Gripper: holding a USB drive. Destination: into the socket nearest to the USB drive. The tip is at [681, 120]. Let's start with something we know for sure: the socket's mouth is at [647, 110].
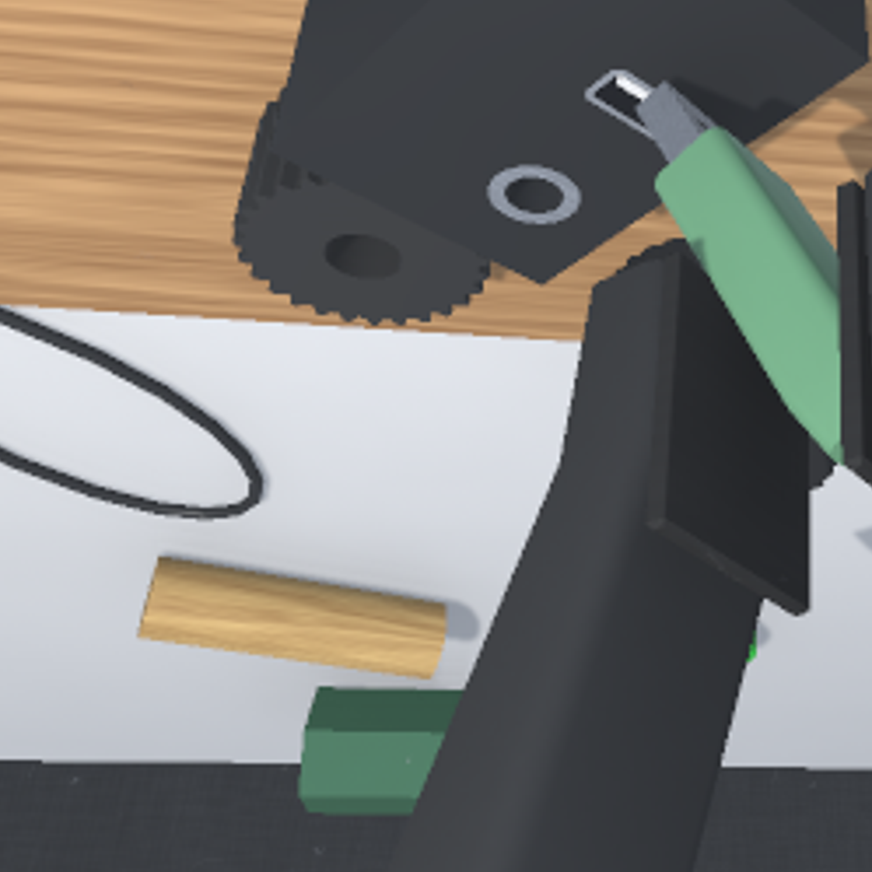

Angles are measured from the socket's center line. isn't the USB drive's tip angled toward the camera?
no

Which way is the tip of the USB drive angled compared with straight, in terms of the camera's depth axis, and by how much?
Away from the camera, 12°

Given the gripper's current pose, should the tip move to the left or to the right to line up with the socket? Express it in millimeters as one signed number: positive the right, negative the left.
-3.7

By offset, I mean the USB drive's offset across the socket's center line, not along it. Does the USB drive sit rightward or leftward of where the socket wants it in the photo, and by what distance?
Rightward, 3.7 mm

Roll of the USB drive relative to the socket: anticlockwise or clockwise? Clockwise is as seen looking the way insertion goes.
Clockwise

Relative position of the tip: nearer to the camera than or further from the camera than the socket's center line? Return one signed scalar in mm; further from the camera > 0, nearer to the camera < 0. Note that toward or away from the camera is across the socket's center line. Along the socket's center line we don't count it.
-1.5

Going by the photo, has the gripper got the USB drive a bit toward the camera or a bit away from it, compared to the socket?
A bit toward the camera, 1.5 mm.

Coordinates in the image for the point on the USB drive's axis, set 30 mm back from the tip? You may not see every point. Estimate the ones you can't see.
[796, 296]

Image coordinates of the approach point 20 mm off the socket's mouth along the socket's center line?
[640, 254]

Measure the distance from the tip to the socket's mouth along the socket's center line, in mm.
2.6 mm

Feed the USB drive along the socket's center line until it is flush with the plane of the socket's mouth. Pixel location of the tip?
[681, 103]
